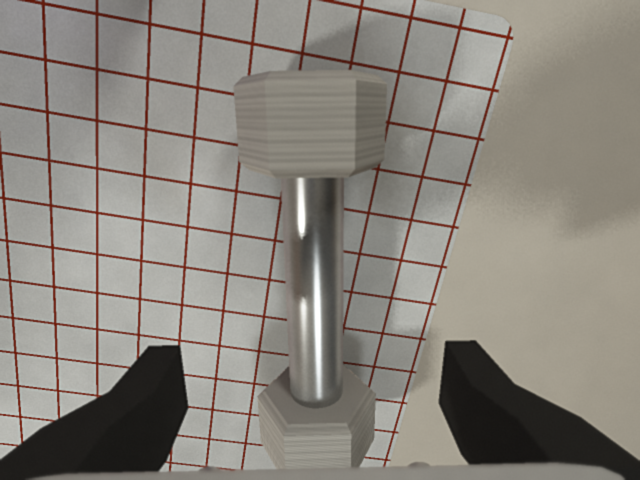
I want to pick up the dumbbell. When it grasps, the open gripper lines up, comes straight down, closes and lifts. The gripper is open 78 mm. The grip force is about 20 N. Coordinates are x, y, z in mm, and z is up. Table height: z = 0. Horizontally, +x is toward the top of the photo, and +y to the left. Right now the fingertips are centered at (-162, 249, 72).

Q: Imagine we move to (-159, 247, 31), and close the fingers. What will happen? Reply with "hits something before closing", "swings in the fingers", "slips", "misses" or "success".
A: slips

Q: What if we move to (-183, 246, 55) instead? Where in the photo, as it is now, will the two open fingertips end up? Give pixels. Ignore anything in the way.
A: (211, 395) and (427, 391)

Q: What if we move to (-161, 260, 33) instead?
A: (185, 311) and (382, 308)

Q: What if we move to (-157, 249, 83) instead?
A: (170, 386) and (455, 381)

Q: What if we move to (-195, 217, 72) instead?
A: (290, 460) and (524, 455)
